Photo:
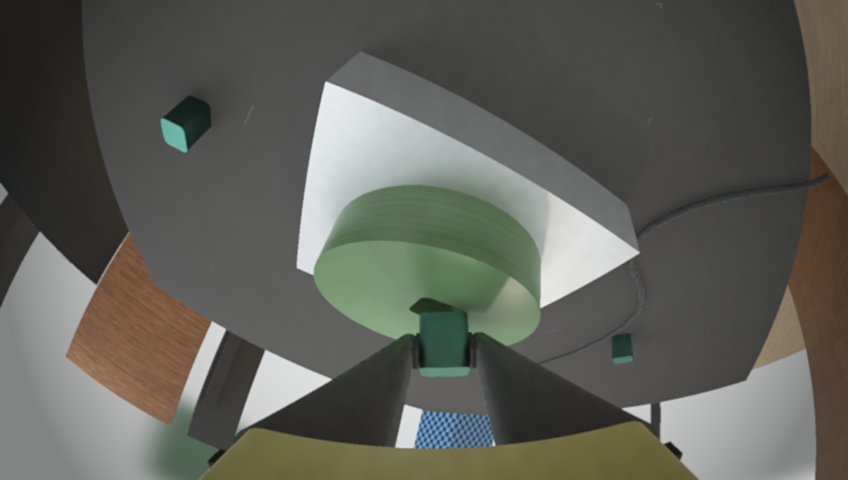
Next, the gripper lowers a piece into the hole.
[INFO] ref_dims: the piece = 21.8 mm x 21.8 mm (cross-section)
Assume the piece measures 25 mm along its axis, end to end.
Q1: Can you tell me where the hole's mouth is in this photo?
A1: [435, 311]
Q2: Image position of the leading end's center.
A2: [443, 320]
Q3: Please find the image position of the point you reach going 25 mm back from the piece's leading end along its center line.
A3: [444, 371]
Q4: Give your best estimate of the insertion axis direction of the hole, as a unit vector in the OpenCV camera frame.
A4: [0.21, -0.78, 0.59]
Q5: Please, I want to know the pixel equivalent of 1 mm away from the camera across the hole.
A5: 0.8
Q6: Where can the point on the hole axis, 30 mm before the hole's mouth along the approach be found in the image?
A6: [422, 371]
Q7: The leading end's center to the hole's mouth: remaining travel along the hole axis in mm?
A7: 3.6 mm
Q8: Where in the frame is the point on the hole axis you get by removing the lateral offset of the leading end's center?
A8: [434, 317]
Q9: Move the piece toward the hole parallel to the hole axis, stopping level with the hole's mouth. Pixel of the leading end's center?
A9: [445, 313]
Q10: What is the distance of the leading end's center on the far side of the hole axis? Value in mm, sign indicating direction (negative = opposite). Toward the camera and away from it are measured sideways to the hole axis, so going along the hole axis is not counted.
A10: 0.5
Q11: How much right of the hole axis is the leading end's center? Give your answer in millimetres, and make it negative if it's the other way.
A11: 4.5
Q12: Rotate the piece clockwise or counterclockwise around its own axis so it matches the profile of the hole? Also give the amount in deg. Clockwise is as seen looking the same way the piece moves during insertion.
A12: Clockwise, 27°
